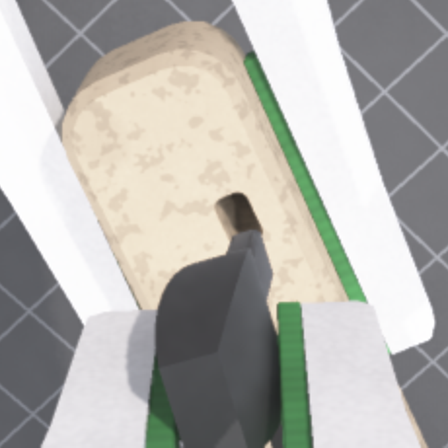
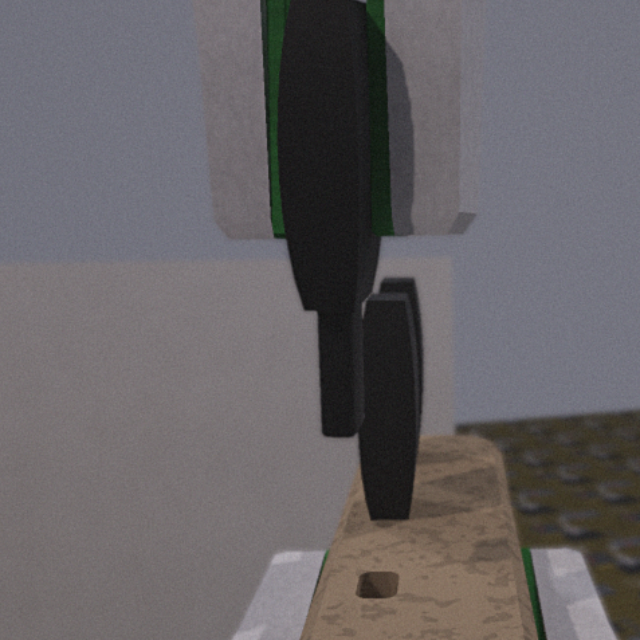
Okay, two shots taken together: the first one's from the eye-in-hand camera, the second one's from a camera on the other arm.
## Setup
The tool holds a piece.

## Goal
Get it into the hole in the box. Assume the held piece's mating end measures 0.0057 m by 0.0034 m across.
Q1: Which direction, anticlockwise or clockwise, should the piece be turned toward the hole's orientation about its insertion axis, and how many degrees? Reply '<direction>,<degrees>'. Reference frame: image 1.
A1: anticlockwise,6.8

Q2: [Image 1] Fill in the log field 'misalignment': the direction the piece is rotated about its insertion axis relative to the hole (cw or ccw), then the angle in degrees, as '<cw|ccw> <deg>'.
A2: cw 6.8

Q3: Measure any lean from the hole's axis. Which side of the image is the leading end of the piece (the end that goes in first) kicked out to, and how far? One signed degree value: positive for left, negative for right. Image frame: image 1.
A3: -4.1°

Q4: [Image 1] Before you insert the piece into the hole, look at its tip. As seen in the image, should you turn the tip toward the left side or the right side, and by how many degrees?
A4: The left side, 4.1 degrees

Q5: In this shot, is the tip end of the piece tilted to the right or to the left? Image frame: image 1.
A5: It's tilted to the right.

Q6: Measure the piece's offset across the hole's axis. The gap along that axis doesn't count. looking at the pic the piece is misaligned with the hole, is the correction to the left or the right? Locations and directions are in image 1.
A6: to the left

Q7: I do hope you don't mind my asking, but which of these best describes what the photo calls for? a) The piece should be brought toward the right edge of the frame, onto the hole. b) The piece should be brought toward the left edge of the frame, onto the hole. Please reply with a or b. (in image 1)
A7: b

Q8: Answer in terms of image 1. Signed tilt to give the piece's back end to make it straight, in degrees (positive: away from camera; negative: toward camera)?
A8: +6.0°

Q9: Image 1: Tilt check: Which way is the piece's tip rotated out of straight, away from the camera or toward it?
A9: The tip is rotated 6.0° away from the camera.

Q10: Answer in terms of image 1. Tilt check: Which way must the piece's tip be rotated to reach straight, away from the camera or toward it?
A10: The tip must be rotated 6.0° toward the camera.

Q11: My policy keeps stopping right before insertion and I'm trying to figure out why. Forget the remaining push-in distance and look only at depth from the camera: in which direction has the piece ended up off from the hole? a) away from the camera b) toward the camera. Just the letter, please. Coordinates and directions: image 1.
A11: b

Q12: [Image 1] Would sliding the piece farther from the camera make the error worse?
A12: No

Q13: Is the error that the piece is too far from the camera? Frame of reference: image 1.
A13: No

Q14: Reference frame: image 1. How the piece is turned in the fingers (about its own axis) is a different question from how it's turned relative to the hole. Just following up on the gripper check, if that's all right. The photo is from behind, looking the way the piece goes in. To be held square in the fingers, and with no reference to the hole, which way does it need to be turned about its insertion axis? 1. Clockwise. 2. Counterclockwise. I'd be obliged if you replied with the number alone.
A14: 1

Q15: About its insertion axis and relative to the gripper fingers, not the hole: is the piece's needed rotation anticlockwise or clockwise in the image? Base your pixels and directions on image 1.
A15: clockwise
